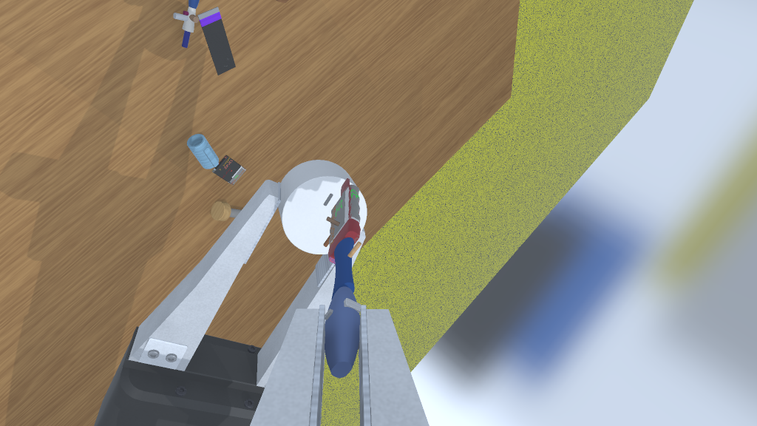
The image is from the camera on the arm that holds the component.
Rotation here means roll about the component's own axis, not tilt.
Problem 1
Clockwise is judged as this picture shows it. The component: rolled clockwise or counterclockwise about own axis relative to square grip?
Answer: Clockwise
